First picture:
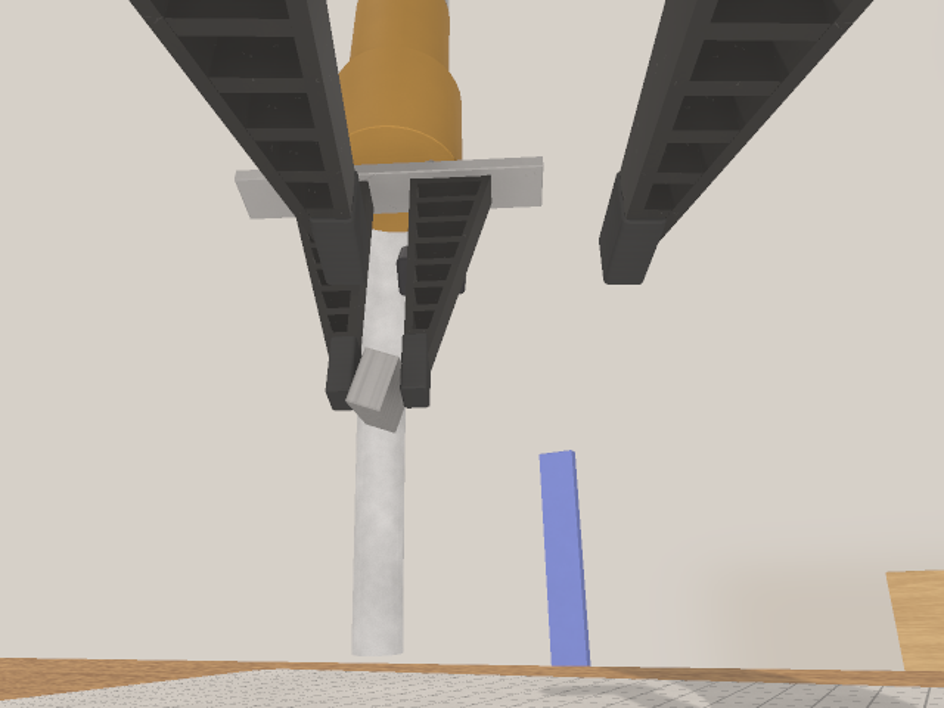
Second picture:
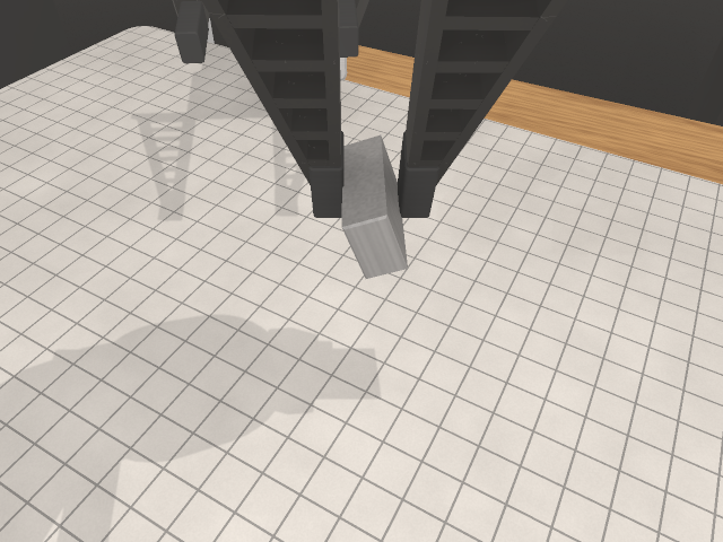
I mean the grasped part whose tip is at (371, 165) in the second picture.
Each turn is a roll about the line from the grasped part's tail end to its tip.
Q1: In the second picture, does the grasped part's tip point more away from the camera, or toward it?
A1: Away
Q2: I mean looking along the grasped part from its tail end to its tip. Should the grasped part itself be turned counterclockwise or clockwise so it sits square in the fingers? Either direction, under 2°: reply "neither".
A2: Clockwise
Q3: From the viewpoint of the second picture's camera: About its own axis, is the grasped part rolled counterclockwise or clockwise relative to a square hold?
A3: Counterclockwise
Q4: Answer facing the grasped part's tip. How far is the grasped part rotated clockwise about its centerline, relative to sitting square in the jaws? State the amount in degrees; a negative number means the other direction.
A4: 19
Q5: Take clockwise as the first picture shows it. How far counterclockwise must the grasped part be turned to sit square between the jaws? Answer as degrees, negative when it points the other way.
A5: 19
